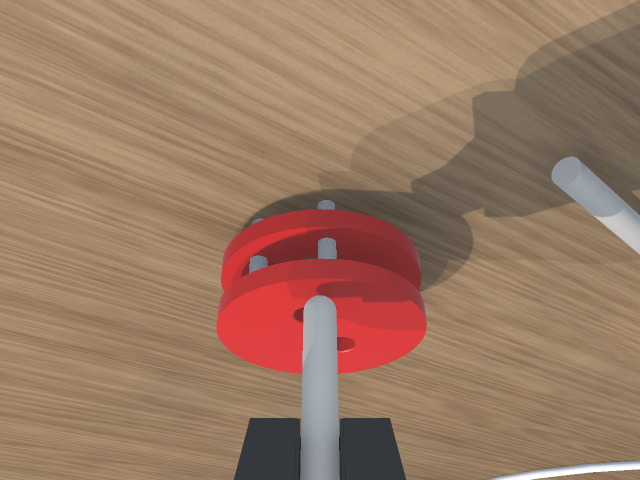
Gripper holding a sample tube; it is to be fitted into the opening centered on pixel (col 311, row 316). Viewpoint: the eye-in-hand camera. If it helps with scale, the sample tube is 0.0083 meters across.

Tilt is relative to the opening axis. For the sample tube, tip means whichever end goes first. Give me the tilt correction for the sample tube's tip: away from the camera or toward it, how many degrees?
Toward the camera, 6°
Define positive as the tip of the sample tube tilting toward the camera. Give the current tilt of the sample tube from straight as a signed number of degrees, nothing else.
-6
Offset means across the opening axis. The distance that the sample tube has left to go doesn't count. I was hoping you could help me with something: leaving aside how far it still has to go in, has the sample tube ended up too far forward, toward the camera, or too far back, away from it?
forward
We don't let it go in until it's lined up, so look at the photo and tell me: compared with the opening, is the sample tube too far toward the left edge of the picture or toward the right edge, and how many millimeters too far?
Toward the right edge, 2.3 mm
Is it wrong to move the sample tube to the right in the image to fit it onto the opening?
Yes
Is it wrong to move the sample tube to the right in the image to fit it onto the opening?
Yes
